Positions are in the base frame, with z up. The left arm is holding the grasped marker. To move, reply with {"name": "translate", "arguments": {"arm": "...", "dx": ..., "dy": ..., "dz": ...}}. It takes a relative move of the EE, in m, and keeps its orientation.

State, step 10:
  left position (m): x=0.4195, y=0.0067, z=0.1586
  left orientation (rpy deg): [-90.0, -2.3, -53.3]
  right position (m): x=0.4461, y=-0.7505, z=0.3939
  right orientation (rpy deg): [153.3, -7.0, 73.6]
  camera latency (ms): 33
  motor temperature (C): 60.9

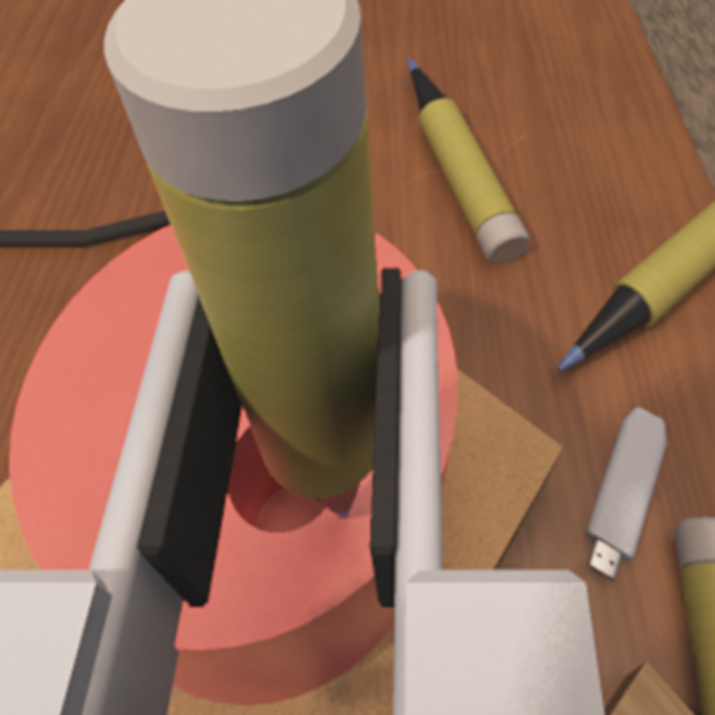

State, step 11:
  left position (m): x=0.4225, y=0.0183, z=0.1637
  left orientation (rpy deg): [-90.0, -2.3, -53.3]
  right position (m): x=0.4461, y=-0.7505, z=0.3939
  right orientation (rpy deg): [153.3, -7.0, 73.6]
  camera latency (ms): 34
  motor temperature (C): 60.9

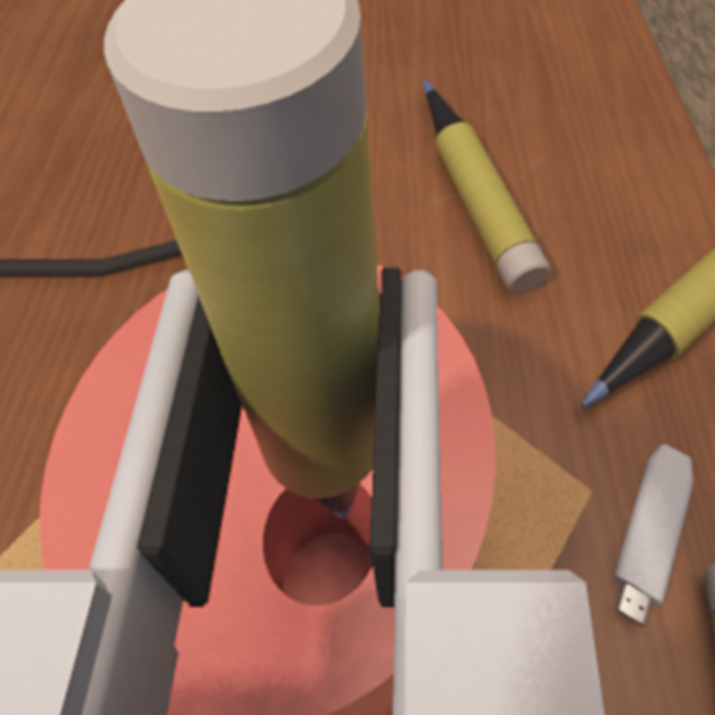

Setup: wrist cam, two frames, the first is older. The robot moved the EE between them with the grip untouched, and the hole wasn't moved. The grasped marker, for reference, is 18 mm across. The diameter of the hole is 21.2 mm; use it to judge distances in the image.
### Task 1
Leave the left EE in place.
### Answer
{"name": "translate", "arguments": {"arm": "left", "dx": 0.0000, "dy": 0.0000, "dz": 0.0000}}
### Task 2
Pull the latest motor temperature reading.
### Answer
60.9 C
